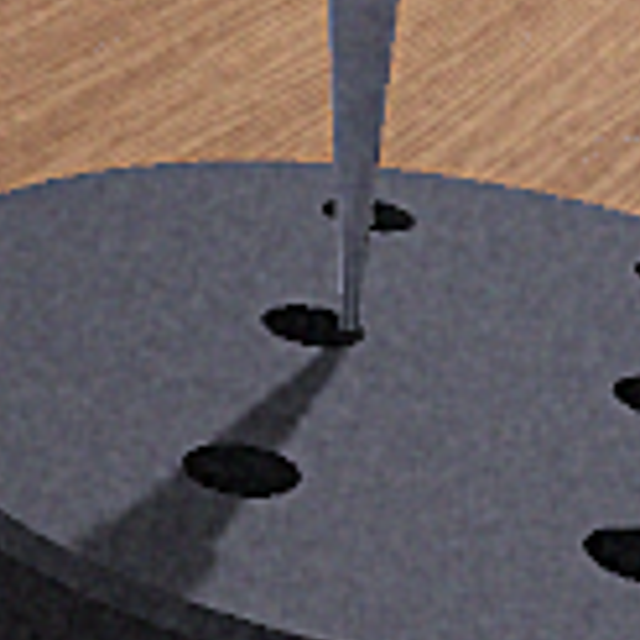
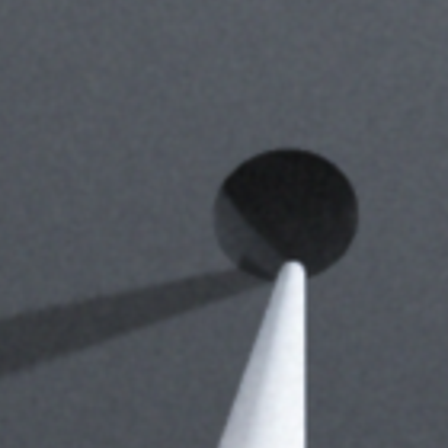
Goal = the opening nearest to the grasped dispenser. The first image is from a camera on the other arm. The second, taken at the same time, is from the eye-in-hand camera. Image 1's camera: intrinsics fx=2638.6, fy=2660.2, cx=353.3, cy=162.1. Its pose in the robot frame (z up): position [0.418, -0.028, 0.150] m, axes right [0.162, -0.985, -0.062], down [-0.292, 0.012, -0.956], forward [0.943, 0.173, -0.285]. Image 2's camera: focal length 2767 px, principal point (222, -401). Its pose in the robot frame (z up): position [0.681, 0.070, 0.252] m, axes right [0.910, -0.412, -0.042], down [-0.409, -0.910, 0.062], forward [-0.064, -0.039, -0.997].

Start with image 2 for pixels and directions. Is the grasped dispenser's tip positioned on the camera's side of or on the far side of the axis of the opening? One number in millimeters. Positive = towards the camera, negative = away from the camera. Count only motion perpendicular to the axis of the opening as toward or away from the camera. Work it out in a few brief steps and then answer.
Image 2: leading end at (291, 272), opening at (285, 215)
Image 1: leading end at (349, 326), opening at (313, 326)
Let g be the gap along the axis, d the offset away from image 2's camera, and s the offset to the right in image 2
s ≈ -0.1 mm
In image 2 it looks 3.9 mm out along the axis: 0.46 g + 0.89 d = 3.9
In image 1 it looks 0.5 mm out along the axis: 0.93 g - 0.15 d + 0.34 s = 0.5
Solving: g = 1.2 mm, d = 3.8 mm
Answer: -3.8

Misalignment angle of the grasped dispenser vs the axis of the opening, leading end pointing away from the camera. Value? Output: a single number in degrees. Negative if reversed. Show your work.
If it were straight, the grasped dispenser would be seen about 29° from end-on
It's seen about 27° from end-on
Its tail end leans 29 - 27 = 2° towards the camera, so its leading end points away from the camera
Answer: 2

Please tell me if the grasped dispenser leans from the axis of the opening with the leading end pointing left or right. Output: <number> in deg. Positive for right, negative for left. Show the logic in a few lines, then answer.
Leading end at (291, 272)
20 mm back along its center line: (267, 417)
If it were straight, that would be at (314, 428)
The difference has a component of 44.3 px left
At about 15.87 px/mm, that's 44.3 / 15.87 = 2.8 mm
Its tail end leans asin(2.8 / 20) = 8° that way, so its leading end points right
Answer: 8

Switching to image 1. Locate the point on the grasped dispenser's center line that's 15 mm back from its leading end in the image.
(355, 185)

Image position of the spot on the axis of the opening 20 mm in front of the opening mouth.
(343, 131)

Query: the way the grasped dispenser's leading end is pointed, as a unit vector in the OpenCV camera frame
[-0.04, 0.91, 0.41]

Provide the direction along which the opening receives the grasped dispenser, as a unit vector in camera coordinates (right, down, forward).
[-0.15, 0.94, 0.32]

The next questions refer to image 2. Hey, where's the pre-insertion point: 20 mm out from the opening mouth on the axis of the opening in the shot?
(307, 364)

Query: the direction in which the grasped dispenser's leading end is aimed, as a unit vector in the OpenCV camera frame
[0.10, -0.22, 0.97]

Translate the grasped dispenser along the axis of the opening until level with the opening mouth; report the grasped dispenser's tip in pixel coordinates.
(290, 264)

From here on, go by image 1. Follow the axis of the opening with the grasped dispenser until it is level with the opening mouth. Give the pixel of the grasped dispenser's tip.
(347, 337)
